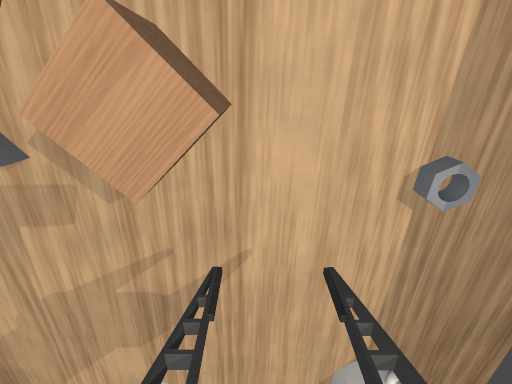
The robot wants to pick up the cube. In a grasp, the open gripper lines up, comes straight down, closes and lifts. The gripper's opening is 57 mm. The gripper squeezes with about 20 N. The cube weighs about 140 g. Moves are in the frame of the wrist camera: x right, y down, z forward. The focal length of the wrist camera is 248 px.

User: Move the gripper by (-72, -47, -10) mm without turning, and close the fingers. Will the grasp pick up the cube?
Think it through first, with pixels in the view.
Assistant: Open fingertips: (81, 185) and (190, 186)
Their height above the table: 54 mm
Way in: clear.
The fingers overlap it by 8 mm from their tips.
They meet a corner or a slope.
That's too steep for friction to hold.
Answer: No

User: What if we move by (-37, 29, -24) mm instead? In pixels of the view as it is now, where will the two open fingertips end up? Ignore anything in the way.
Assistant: (135, 346) and (257, 346)

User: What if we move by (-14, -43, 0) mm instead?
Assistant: (197, 194) and (297, 194)

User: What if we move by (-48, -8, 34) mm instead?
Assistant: (160, 243) and (241, 243)
